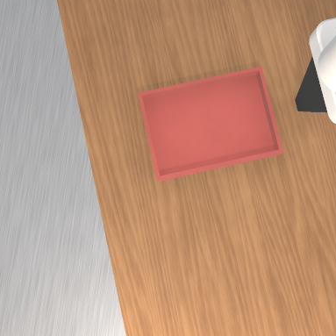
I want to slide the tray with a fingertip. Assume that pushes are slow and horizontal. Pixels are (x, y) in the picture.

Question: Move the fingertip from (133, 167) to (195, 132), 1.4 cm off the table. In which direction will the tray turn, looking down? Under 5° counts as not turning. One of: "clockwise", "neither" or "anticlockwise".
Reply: neither
